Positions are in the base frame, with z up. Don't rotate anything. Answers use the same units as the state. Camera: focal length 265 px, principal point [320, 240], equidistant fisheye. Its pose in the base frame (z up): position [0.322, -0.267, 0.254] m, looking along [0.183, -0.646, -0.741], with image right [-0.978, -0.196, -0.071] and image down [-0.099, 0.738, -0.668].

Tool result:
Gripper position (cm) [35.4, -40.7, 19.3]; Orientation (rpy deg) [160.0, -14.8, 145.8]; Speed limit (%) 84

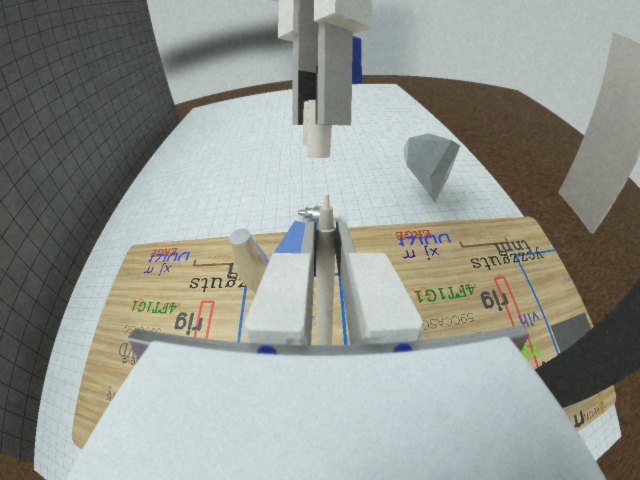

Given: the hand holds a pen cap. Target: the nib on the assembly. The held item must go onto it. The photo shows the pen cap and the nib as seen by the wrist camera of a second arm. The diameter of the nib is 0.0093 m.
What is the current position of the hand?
[35.4, -40.7, 19.3]
